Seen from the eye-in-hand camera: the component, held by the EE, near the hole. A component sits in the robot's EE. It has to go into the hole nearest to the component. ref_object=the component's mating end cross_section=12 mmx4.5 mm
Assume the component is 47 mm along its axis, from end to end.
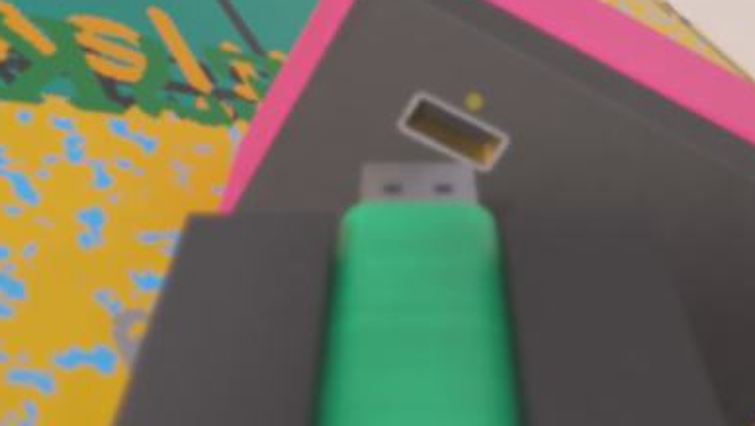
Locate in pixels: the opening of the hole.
(453, 132)
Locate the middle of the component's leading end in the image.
(418, 180)
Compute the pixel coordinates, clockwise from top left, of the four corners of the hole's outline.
(420, 96), (504, 139), (485, 167), (402, 125)
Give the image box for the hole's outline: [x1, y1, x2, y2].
[402, 96, 504, 167]
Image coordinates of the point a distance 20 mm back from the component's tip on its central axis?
(418, 288)
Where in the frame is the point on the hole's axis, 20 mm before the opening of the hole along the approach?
(458, 215)
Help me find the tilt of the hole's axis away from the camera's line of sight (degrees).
27
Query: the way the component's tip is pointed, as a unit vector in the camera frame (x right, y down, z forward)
[0.00, -0.40, 0.92]
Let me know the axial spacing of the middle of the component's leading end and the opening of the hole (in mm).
20
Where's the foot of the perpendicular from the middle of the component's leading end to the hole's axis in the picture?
(458, 215)
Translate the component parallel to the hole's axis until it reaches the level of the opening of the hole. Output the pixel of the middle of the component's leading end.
(418, 100)
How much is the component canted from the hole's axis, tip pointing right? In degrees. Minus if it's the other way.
0
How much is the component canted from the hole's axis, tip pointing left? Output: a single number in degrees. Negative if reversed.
0
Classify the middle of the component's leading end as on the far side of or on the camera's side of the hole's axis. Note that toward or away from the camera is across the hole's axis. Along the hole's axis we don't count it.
camera's side
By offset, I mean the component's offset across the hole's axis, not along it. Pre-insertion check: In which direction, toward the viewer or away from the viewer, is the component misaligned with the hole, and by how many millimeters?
Toward the viewer, 5 mm
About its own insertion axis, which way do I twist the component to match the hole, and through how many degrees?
Clockwise, through 30 degrees.
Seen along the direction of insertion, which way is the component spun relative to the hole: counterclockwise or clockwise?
It's spun counterclockwise.
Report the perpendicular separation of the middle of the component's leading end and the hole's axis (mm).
6
